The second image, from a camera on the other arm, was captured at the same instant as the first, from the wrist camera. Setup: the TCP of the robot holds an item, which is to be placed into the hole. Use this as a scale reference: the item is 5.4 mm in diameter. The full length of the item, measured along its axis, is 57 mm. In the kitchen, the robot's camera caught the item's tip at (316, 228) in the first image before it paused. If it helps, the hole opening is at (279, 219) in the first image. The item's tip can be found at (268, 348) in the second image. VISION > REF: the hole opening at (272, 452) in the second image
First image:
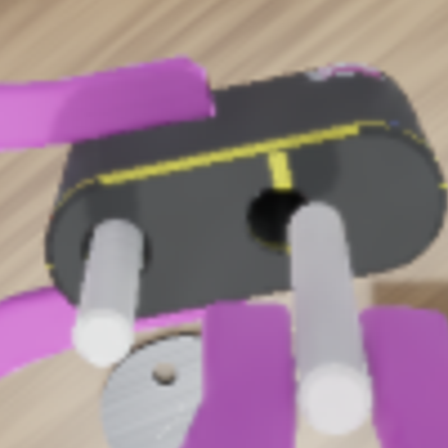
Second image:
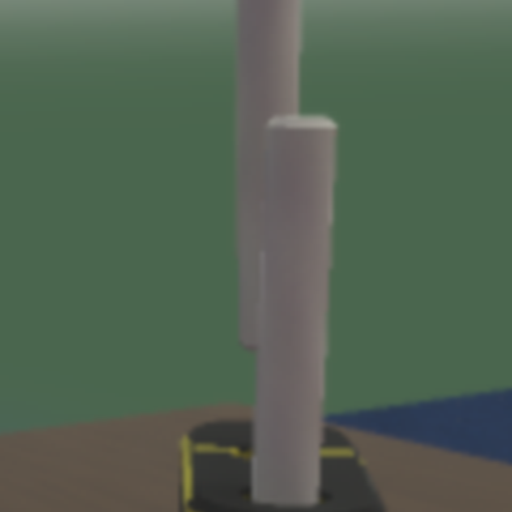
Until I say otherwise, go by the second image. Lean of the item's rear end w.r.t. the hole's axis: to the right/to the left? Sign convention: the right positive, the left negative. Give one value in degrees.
-2
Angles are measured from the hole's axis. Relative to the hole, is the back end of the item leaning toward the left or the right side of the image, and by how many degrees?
Toward the left side, 2 degrees
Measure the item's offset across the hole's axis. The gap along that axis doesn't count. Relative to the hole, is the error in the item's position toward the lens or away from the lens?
Away from the lens
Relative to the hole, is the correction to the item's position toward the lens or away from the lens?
Toward the lens
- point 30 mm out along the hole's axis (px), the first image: (290, 303)
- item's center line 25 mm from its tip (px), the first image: (323, 291)
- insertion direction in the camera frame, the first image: [0.08, -0.17, 0.98]
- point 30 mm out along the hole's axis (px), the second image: (287, 108)
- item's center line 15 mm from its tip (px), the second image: (268, 179)
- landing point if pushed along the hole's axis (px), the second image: (263, 444)
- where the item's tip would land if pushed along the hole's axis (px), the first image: (311, 207)
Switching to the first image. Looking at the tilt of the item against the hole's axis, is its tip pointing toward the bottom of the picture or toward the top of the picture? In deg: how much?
2° down
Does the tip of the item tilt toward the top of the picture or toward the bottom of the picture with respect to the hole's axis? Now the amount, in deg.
2° down
